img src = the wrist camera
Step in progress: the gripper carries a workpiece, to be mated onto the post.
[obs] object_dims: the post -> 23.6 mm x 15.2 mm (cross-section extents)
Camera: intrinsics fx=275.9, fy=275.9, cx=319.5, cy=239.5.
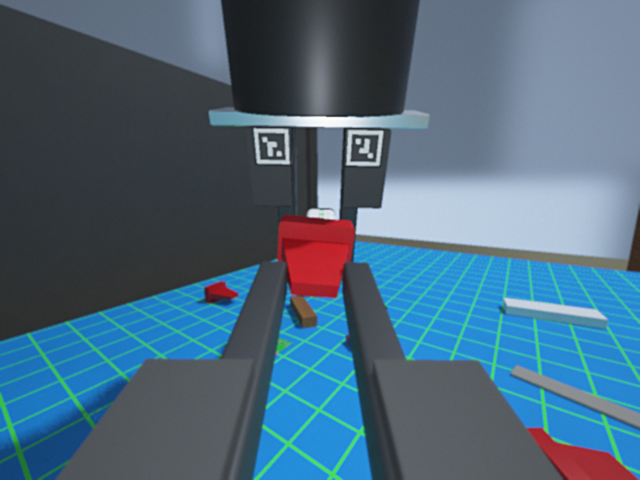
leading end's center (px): (315, 241)
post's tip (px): (315, 286)
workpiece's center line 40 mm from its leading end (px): (314, 286)
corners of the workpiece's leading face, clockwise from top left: (282, 213), (352, 220), (345, 266), (279, 260)
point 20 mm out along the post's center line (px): (313, 310)
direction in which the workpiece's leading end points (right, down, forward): [-0.01, -0.37, 0.93]
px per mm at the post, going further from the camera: 1.7
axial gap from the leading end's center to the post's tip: 3 mm
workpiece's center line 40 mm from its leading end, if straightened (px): (310, 286)
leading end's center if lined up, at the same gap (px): (315, 289)
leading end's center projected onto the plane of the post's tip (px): (315, 239)
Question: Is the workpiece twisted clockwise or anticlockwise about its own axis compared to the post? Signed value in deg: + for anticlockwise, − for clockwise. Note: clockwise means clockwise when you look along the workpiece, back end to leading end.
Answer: -5.0
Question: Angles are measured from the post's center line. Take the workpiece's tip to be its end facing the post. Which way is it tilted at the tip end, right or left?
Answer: left
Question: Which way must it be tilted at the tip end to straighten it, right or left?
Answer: right
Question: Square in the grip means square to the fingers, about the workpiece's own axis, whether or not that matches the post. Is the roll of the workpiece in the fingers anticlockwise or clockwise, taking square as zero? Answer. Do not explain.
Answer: clockwise
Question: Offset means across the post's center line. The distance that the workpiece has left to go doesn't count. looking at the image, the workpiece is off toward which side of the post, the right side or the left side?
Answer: the left side
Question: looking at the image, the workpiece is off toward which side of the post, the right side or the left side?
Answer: the left side
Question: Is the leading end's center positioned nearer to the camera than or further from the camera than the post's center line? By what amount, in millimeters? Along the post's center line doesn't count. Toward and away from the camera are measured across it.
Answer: nearer, 26 mm
